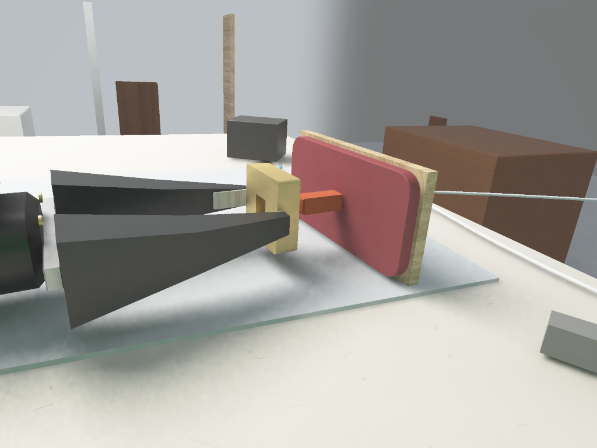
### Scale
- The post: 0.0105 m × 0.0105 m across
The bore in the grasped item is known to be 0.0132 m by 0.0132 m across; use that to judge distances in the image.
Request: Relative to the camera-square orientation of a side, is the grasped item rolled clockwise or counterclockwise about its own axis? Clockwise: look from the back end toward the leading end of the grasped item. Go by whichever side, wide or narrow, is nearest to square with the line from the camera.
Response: clockwise

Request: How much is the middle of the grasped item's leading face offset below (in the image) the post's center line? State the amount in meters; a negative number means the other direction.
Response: -0.0011

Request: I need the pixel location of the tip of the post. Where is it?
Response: (299,204)

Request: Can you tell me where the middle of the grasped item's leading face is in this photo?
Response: (281,205)

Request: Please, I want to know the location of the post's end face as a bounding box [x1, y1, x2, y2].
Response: [295, 196, 302, 213]

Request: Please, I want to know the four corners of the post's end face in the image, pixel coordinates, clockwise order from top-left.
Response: (296,196), (302,200), (301,213), (295,208)

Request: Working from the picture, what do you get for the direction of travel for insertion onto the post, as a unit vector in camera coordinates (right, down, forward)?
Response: [0.87, -0.13, 0.47]

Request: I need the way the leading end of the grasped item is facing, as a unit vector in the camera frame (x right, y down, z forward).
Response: [0.87, -0.14, 0.47]

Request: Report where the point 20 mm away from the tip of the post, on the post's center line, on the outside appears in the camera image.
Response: (269,208)

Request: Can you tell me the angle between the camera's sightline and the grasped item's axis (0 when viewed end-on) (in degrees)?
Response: 64°

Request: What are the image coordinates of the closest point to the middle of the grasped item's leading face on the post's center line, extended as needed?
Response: (281,206)

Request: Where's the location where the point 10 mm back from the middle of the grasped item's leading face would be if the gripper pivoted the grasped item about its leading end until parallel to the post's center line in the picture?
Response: (266,206)

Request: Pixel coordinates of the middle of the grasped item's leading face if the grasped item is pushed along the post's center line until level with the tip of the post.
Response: (298,202)
